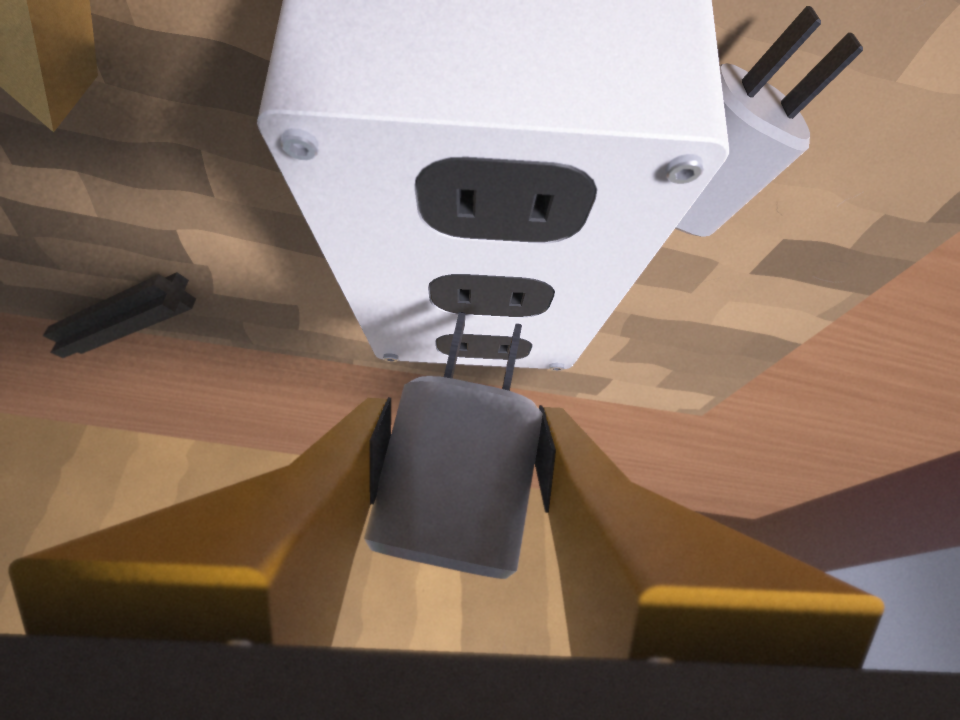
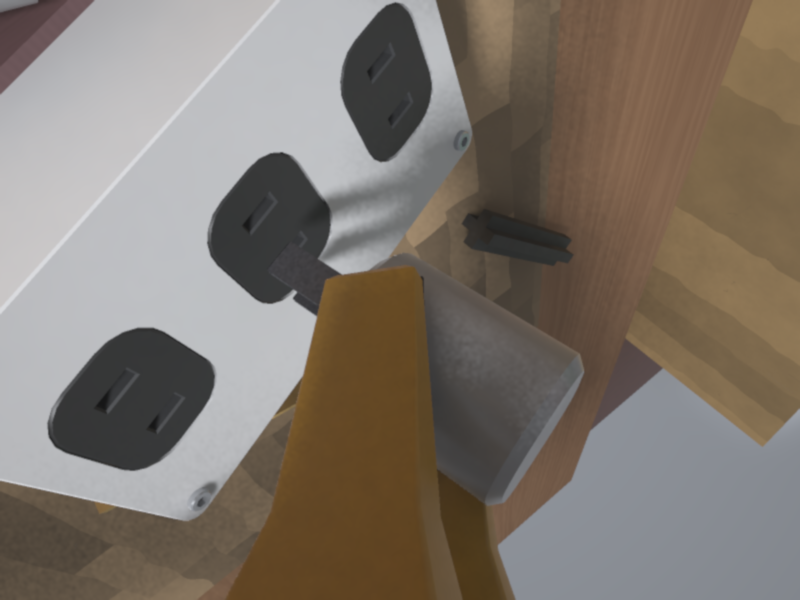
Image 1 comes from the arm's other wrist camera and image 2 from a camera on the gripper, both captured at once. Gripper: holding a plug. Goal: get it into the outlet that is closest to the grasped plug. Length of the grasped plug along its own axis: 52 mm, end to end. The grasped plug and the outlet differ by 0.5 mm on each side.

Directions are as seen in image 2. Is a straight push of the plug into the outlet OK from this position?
Not yet. Swing the plug's tail end 4° up in the image and 8° closer to the camera, pivoting on its tip. Move the plug 0.50 cm up in the image and 0.11 cm farther from the camera. Then slide it straight in.
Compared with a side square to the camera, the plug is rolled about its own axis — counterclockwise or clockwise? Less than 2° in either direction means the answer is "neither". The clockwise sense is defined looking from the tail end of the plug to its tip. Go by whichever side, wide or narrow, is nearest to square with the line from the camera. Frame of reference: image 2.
Clockwise
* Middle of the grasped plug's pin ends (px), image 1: (489, 322)
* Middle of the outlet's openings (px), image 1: (490, 297)
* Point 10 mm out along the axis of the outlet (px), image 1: (488, 337)
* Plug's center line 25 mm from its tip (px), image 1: (467, 430)
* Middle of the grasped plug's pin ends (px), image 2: (291, 272)
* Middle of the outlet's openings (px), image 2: (277, 233)
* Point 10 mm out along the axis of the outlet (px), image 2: (314, 252)
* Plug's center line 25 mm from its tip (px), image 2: (402, 345)
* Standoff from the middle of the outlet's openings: 0.84 cm
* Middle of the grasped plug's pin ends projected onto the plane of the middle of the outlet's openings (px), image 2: (260, 254)
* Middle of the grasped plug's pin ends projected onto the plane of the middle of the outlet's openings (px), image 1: (491, 288)
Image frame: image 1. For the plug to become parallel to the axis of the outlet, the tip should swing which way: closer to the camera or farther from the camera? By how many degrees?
2° closer
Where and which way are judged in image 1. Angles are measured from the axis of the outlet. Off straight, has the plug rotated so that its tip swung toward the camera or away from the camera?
Away from the camera
